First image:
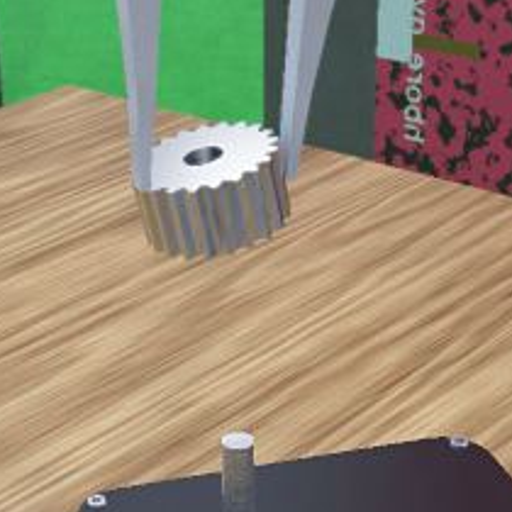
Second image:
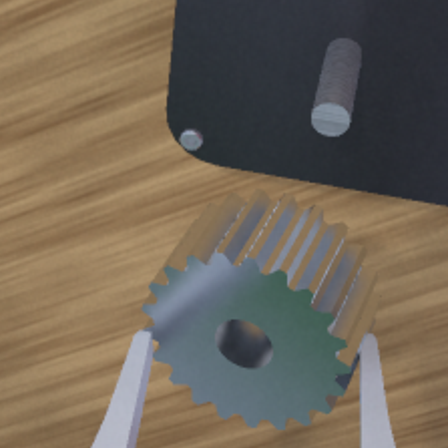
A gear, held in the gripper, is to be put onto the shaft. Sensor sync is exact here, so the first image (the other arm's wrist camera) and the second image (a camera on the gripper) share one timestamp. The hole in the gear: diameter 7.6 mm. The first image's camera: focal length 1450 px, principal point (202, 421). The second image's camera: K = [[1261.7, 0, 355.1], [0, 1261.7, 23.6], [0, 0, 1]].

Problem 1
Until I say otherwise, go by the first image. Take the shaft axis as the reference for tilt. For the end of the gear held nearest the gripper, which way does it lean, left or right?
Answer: left
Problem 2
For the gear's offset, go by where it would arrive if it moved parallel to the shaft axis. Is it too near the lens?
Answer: No
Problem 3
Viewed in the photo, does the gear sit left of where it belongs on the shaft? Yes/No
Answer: Yes
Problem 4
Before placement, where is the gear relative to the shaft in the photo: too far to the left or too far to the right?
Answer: It's too far to the left.
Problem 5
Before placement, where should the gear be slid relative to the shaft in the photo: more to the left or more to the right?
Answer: It should be slid more to the right.
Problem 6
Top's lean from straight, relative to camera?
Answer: 5° toward the camera.
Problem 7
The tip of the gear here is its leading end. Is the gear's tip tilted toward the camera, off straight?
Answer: No.
